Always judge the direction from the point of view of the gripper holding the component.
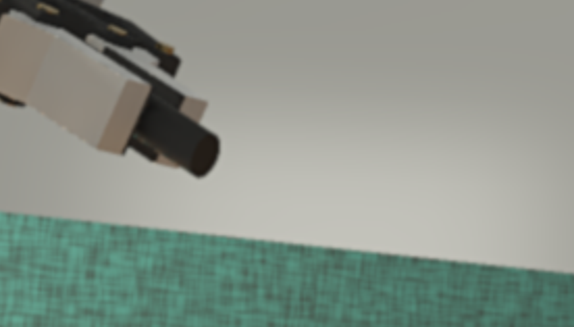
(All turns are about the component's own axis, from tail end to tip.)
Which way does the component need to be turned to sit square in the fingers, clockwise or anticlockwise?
anticlockwise
